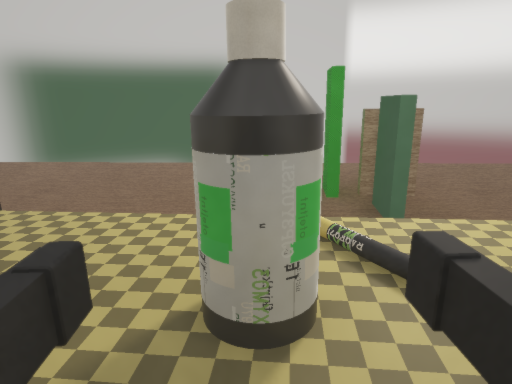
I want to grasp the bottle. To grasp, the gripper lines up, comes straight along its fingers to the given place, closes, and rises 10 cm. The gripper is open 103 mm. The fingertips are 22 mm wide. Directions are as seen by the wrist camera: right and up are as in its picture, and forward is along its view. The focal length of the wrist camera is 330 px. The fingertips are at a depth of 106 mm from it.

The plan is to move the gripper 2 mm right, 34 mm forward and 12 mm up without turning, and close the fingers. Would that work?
No.

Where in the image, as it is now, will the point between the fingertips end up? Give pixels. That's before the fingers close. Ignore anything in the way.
(256, 222)

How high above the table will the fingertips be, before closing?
69 mm

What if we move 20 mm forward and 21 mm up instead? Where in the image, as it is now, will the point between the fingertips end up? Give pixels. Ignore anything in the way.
(251, 204)

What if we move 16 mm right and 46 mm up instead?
(300, 127)

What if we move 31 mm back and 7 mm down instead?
(248, 332)

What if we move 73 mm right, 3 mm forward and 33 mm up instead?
(469, 170)
